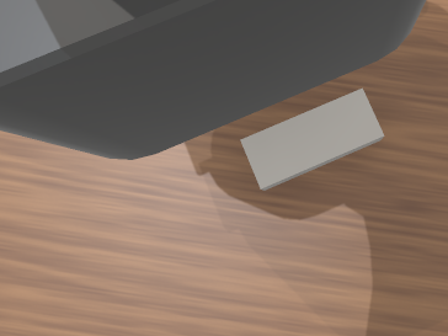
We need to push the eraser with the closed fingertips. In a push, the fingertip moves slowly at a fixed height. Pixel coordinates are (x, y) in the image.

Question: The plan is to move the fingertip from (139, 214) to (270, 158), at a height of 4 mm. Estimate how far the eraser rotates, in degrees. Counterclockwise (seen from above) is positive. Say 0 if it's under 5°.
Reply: 0

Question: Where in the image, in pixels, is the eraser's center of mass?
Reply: (312, 140)

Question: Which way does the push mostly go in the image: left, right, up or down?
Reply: right
